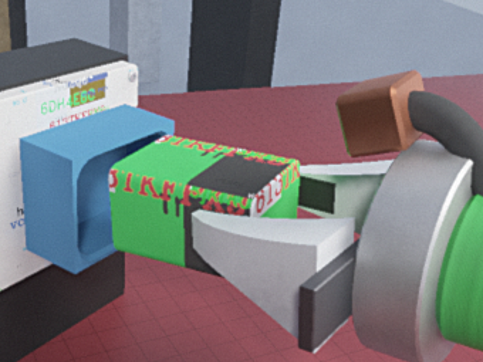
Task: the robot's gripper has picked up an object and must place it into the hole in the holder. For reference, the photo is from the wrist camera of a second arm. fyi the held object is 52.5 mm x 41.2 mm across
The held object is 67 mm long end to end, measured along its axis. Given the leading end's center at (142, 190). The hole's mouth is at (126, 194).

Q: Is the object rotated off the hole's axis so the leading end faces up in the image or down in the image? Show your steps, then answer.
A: Leading end at (142, 190)
50 mm back along its center line: (240, 212)
If it were straight, that would be at (231, 227)
The difference has a component of 17.1 px up in the image
At about 2.28 px/mm, that's 17.1 / 2.28 = 7.5 mm
Its tail end leans asin(7.5 / 50) = 9° that way, so its leading end points down in the image
=> down

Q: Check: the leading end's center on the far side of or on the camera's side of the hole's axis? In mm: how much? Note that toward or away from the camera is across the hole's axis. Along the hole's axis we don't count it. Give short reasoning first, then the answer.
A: Leading end at (142, 190), hole at (126, 194)
Gap along the axis ≈ 10.1 mm
Pushed straight in, it lands at (126, 183)
Its miss has a component of 4.7 px towards the camera
Scale that way ≈ 1.28 px/mm
Offset = 4.7 / 1.28 = 3.7 mm
=> camera's side, 3.7 mm

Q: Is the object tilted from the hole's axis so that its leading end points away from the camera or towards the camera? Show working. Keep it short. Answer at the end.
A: If it were straight, the object would be seen about 55° from end-on
It's seen about 60° from end-on
Its tail end leans 60 - 55 = 5° away from the camera, so its leading end points towards the camera
=> towards

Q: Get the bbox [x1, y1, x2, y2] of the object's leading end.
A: [107, 134, 171, 251]

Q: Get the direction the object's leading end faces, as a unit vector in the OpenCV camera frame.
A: [-0.92, -0.22, 0.32]

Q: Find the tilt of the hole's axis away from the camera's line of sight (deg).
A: 54°

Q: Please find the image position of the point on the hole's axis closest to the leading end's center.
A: (142, 201)
